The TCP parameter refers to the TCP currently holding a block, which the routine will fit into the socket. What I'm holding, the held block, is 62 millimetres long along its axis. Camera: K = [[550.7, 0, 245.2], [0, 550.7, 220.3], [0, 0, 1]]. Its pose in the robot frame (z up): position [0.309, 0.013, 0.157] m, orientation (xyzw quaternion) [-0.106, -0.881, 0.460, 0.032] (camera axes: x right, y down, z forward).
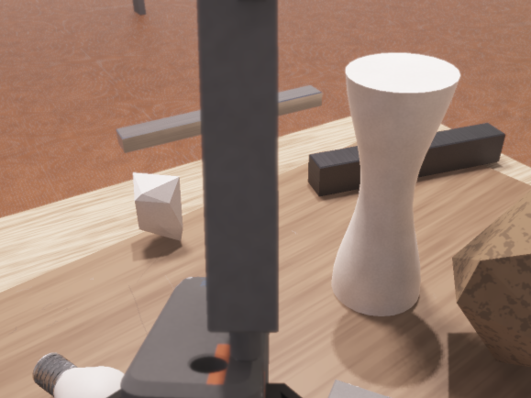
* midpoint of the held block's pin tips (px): (250, 319)
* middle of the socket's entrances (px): (220, 325)
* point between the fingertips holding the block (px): (239, 22)
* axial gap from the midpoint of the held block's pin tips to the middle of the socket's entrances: 1 mm

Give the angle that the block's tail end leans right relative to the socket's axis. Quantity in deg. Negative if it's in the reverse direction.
-1

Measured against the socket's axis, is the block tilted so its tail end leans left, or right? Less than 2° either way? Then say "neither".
neither

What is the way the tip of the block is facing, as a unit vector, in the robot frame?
[0.10, 0.37, -0.92]

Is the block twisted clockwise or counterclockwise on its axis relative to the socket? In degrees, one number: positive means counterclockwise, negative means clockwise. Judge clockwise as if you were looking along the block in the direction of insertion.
1

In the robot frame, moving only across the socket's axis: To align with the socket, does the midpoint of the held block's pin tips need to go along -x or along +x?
+x

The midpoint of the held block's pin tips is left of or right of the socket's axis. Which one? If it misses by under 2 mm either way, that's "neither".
right

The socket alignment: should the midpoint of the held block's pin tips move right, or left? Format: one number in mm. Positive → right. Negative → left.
-6

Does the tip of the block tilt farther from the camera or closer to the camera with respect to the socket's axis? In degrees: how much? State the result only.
1° closer

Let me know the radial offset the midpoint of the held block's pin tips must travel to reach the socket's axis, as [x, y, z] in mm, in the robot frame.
[5.4, -1.5, 0.1]
